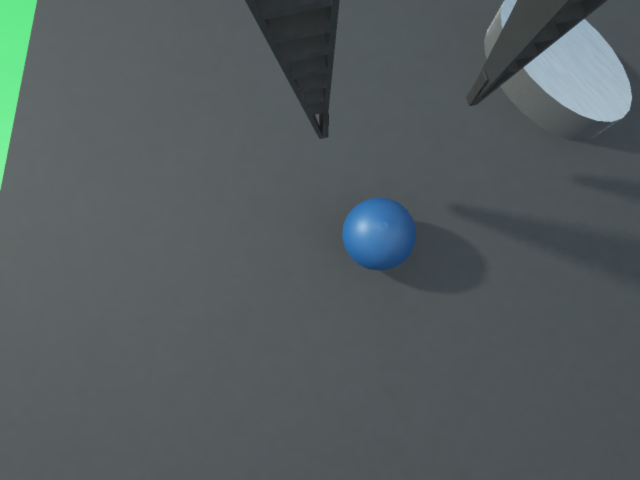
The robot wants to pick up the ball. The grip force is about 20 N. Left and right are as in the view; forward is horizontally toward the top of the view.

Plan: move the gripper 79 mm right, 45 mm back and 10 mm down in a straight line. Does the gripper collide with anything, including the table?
No.
